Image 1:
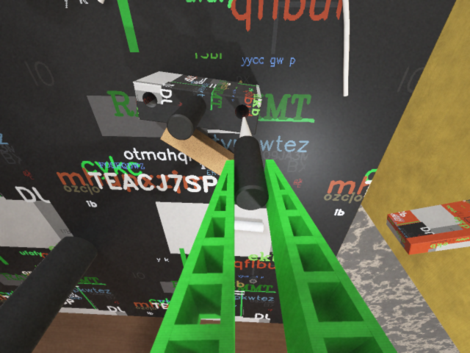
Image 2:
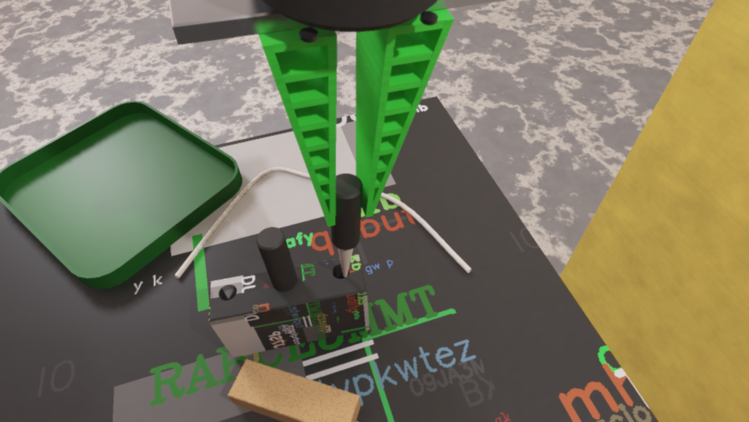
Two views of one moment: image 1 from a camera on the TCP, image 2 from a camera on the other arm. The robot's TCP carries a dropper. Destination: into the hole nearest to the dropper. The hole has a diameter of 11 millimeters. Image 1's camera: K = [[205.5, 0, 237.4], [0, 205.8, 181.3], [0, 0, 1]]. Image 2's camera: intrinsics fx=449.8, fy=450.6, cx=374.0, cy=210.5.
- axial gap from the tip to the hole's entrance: 0.9 mm
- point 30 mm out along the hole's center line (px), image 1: (240, 126)

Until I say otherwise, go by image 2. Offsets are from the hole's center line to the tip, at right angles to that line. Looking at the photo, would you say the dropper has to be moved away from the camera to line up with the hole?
Yes

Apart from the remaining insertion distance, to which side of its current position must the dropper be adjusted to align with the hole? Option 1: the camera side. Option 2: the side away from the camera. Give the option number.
2
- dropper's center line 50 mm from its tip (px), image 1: (247, 153)
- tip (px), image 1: (244, 118)
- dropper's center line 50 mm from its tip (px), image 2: (345, 230)
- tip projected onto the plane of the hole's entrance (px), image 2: (345, 276)
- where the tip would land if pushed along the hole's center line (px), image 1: (244, 118)
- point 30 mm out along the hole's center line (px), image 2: (336, 243)
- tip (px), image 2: (345, 275)

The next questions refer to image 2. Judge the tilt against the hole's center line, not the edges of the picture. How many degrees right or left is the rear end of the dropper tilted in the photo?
4° right.

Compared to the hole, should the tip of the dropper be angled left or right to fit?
Right.
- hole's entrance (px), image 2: (340, 271)

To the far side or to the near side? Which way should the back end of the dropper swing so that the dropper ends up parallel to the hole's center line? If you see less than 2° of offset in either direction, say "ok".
far side
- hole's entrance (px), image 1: (242, 112)

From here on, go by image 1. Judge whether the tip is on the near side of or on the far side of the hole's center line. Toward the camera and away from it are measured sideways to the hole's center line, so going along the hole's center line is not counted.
far side

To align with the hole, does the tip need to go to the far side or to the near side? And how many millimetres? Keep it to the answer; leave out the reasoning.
near side, 4.4 mm

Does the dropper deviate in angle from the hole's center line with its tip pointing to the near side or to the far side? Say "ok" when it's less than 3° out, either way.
near side

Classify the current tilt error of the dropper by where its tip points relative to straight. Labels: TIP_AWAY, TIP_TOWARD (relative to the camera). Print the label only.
TIP_TOWARD
